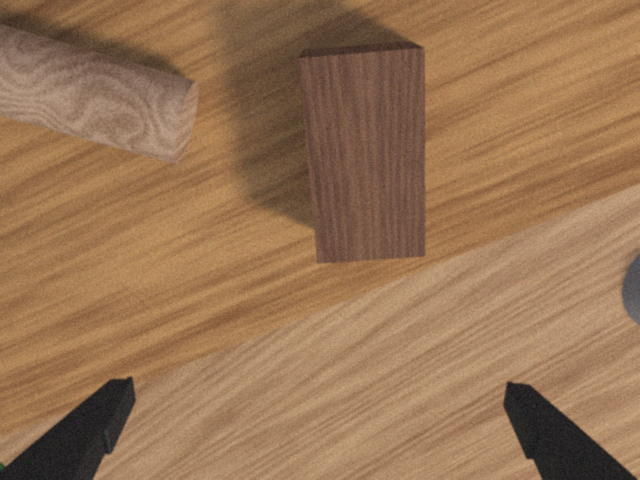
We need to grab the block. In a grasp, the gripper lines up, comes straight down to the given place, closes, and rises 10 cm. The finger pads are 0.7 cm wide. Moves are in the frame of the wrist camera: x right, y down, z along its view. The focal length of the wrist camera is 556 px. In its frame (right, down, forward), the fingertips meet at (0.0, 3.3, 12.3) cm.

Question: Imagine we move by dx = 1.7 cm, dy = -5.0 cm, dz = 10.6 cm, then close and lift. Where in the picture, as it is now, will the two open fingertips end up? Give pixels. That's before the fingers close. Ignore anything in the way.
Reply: (261, 199) and (459, 201)

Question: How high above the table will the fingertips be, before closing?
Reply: 3.9 cm

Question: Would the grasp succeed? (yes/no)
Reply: no

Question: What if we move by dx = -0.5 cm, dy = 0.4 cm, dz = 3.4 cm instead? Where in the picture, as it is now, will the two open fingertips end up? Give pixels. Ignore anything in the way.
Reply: (155, 371) and (444, 374)
